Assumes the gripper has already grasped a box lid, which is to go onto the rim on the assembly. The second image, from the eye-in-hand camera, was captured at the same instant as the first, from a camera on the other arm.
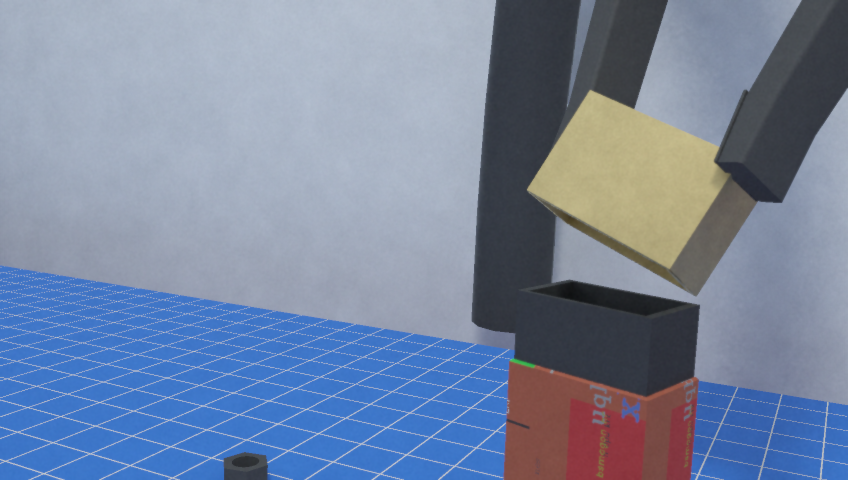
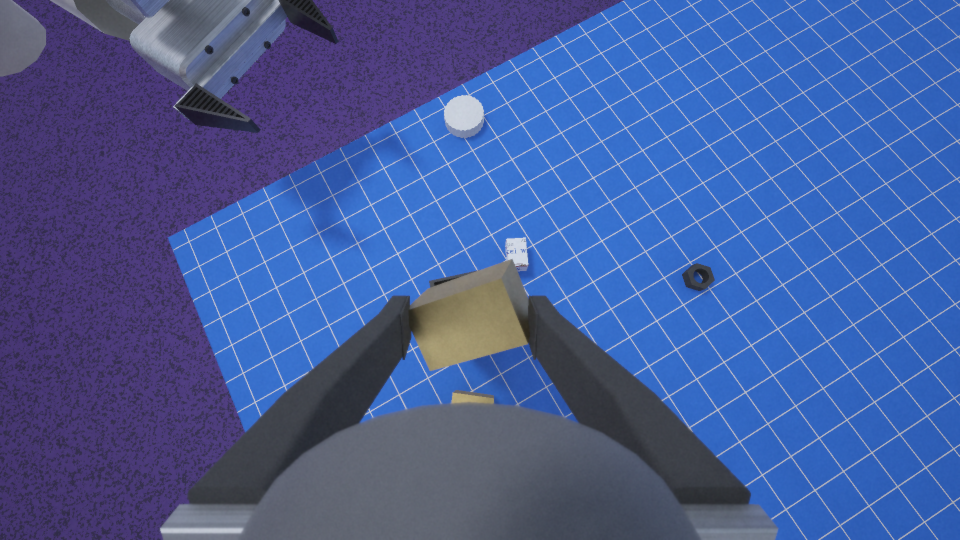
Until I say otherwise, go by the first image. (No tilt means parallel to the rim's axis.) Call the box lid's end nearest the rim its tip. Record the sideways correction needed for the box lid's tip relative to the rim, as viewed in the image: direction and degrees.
Right, 28.2°
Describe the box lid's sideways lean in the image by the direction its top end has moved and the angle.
Right, 28.2°
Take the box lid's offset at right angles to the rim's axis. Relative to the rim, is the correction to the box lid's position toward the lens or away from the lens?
Toward the lens
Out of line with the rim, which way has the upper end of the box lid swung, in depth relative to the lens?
Away from the lens
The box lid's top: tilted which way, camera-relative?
Away from the camera.
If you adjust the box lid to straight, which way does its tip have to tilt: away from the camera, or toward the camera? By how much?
Away from the camera, 13.5 degrees
